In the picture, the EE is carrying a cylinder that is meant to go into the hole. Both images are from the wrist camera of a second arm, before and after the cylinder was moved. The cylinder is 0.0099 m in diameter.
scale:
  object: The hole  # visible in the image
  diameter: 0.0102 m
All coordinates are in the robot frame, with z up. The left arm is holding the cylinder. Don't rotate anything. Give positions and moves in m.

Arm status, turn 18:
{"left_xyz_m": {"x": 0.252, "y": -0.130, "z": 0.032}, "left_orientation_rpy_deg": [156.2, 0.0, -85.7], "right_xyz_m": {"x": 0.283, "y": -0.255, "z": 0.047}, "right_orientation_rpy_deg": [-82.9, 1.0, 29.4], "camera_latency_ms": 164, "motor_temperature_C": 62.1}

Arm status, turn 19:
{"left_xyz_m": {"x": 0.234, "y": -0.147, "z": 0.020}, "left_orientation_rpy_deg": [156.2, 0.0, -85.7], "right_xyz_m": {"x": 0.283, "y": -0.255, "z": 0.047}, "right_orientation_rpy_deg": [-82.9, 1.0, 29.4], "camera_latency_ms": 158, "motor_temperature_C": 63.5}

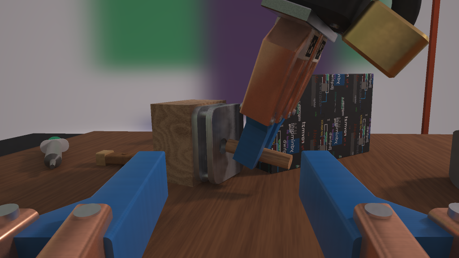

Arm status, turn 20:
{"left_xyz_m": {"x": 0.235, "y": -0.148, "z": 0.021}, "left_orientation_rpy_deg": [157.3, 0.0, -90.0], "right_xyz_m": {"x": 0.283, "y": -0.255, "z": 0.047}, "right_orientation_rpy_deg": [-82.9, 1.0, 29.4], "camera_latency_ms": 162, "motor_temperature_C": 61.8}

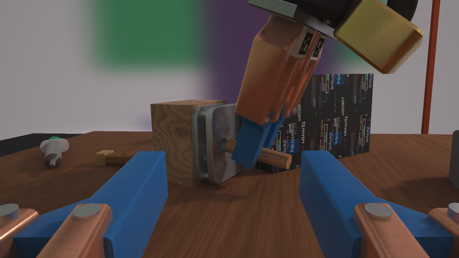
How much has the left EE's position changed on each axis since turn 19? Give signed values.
{"x": 0.001, "y": -0.001, "z": 0.001}
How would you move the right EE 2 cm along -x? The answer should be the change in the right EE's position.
{"x": -0.020, "y": 0.000, "z": 0.000}
